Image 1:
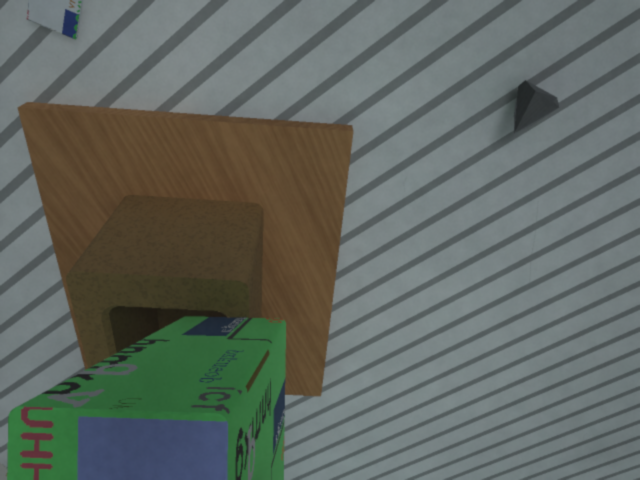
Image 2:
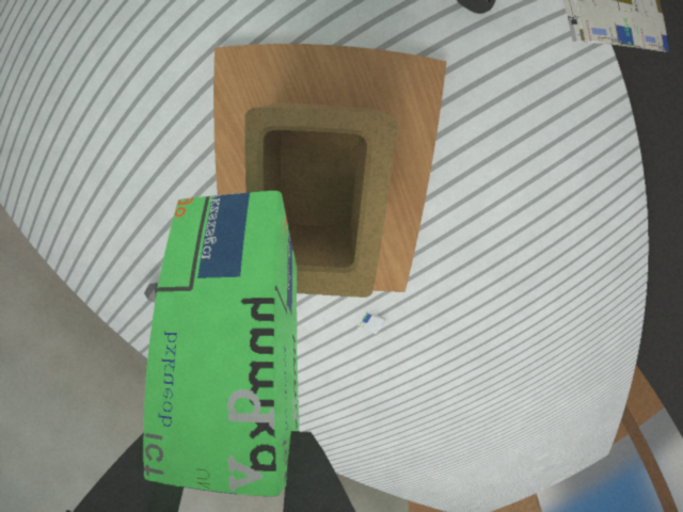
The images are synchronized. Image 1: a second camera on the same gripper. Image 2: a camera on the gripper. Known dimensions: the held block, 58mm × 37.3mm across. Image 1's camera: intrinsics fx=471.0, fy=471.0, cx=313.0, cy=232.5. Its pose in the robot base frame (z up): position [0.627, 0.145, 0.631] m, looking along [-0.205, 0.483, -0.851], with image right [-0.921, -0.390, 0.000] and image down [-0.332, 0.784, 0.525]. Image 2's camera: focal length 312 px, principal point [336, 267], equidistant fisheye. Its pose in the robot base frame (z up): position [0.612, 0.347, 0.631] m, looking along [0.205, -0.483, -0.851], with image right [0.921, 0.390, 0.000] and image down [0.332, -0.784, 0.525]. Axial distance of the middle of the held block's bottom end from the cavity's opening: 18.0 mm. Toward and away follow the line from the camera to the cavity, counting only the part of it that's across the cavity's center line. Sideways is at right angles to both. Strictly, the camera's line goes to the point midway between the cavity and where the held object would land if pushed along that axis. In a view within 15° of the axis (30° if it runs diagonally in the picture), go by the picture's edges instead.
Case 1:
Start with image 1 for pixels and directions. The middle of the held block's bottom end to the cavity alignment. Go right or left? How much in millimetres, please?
Left, 22.8 mm
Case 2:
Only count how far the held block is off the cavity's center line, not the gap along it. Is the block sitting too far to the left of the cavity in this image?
No
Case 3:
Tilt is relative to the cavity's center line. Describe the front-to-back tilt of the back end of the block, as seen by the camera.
Leaning toward the camera
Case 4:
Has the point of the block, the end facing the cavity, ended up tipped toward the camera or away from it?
Away from it
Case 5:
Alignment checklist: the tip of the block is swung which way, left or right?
right
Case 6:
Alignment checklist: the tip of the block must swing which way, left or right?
left
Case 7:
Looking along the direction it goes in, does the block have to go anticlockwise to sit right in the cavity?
No
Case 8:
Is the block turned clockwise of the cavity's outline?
No.
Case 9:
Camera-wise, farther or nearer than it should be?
Nearer
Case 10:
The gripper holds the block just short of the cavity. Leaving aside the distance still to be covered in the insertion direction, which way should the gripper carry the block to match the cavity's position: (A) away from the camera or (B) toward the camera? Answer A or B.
A
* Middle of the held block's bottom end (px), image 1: [232, 399]
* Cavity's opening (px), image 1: [174, 374]
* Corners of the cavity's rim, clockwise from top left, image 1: [104, 308], [228, 315], [231, 429], [128, 424]
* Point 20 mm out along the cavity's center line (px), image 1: [160, 418]
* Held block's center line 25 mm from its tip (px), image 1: [213, 429]
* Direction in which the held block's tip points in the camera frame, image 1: [0.05, 0.00, 1.00]
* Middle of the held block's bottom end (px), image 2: [245, 239]
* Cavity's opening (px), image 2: [311, 205]
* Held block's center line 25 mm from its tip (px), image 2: [239, 297]
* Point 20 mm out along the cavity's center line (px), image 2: [307, 223]
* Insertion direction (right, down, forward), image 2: [0.00, -0.52, 0.85]
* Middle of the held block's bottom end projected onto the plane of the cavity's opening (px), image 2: [255, 221]
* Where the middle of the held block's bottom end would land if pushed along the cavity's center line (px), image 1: [239, 361]
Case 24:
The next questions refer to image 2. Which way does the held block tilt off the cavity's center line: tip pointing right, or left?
Left
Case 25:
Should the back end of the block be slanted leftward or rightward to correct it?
It should be slanted leftward.
